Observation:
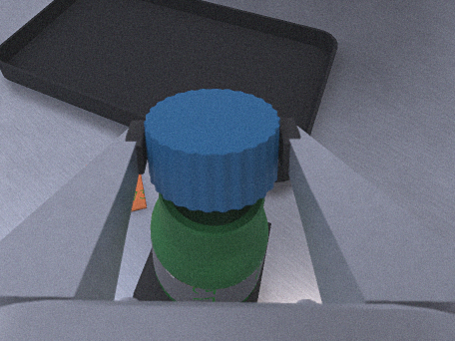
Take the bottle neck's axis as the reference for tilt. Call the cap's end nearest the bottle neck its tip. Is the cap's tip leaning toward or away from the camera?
It's leaning toward the camera.
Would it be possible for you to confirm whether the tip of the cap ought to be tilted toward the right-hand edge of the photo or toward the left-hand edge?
It ought to be tilted toward the left-hand edge.
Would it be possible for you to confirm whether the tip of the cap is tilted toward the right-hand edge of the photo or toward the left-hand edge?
It is tilted toward the right-hand edge.
